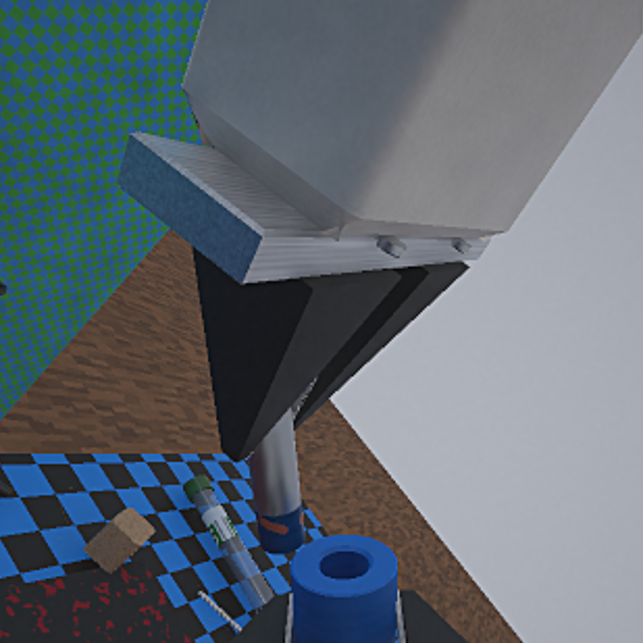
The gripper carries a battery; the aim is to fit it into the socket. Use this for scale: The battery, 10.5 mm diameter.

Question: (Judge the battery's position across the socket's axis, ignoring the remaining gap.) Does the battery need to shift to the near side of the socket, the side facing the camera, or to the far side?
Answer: near
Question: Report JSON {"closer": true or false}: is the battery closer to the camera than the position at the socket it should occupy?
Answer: {"closer": false}
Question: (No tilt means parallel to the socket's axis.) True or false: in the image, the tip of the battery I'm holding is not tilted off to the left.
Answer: True
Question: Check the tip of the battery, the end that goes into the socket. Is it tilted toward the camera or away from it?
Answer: Away from it
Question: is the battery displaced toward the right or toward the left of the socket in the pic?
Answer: toward the left
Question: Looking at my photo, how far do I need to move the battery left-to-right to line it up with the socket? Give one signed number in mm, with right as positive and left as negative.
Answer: +13.9 mm
